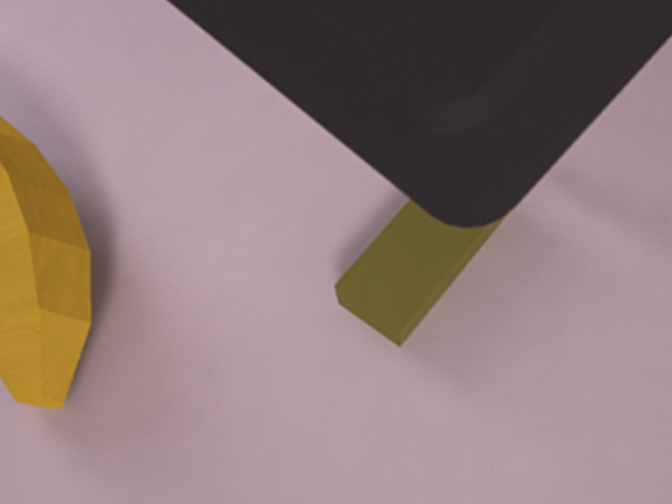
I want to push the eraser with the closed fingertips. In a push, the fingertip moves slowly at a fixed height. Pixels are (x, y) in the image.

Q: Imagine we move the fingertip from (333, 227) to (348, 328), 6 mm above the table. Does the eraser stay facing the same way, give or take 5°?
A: No
